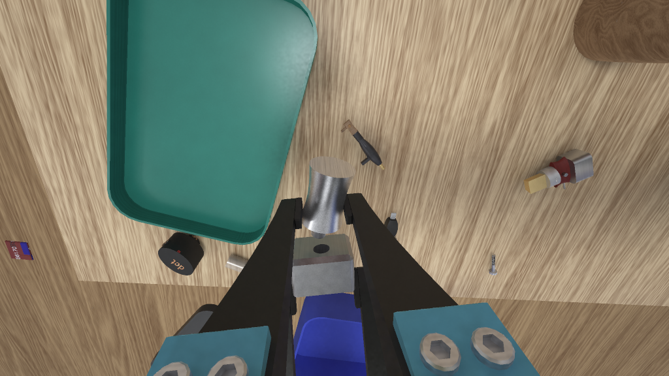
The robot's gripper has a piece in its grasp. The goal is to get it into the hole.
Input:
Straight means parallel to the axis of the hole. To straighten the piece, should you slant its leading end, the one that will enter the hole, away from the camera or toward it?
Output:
toward

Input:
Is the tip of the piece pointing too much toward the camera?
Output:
No

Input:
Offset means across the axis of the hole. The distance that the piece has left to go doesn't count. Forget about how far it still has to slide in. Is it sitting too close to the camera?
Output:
No

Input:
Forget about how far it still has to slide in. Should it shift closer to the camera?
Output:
Yes

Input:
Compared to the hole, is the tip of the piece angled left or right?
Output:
Left.

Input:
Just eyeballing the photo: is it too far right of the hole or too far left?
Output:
It's too far left.

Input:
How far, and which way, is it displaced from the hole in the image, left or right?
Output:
0.8 mm left
